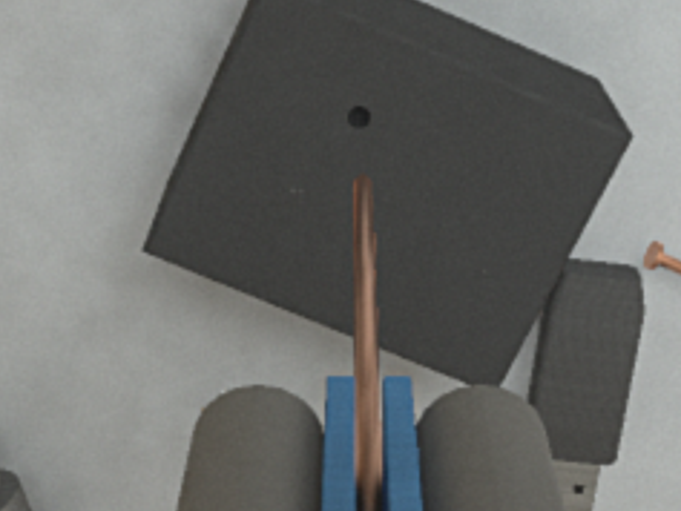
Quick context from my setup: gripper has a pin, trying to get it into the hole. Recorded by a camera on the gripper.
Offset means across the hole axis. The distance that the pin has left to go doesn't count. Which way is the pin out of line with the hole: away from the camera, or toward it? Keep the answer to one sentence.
It is out of line toward the camera.
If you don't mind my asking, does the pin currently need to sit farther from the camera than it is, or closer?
farther
